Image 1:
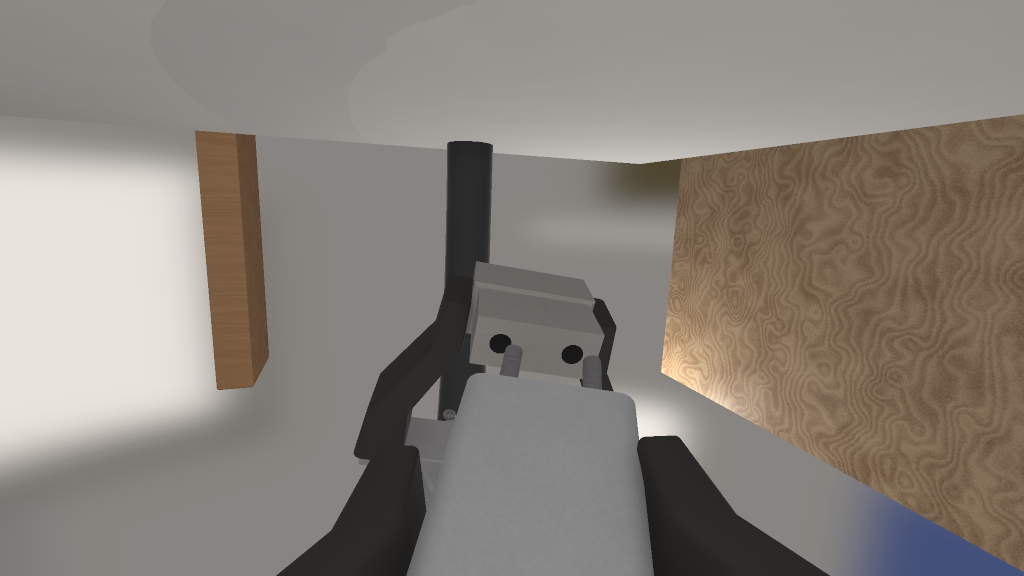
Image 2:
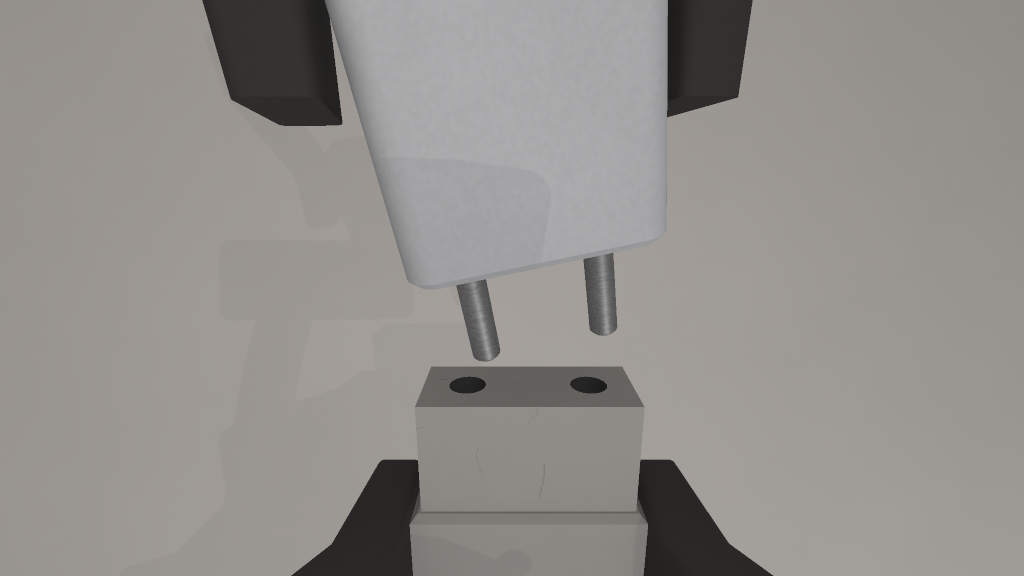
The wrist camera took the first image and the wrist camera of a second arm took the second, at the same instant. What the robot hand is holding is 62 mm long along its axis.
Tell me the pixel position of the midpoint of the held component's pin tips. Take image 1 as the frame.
[552, 355]
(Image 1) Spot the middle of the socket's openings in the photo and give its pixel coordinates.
[536, 349]
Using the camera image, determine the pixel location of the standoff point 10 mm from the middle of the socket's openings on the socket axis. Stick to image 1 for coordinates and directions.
[541, 370]
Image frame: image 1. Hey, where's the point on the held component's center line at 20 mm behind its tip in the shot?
[546, 419]
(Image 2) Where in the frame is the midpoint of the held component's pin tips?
[545, 342]
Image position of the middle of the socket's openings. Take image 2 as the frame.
[528, 384]
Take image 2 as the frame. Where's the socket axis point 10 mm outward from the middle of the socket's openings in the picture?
[528, 324]
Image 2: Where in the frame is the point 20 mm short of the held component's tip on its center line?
[528, 224]
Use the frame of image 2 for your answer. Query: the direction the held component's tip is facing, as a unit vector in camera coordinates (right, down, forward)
[0.15, 0.87, 0.46]
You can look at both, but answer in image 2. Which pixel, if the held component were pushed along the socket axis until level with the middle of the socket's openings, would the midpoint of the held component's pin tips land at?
[545, 378]
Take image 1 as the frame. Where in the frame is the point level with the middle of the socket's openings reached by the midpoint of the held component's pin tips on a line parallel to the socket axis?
[549, 342]
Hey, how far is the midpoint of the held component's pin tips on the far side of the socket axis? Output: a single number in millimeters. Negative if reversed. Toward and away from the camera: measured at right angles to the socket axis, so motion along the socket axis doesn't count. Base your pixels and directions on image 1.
-1.0
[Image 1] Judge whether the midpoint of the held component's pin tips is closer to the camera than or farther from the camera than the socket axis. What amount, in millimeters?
1.0 mm closer
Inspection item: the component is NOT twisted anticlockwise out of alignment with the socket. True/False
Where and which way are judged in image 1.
False
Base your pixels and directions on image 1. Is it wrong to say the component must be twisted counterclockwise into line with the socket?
Yes
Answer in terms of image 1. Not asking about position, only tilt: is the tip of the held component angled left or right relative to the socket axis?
right
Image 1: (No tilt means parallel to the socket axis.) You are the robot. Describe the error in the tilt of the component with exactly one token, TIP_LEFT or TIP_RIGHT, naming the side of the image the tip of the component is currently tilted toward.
TIP_RIGHT
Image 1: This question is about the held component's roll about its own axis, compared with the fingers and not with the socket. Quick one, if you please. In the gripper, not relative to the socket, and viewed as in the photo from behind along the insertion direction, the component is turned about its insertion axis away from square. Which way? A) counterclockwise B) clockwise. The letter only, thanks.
B
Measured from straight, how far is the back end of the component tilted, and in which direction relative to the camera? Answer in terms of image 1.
8°, away from the camera
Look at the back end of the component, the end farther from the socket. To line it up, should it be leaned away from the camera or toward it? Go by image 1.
Toward it
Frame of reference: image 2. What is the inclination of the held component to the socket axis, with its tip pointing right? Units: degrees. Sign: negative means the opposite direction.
8
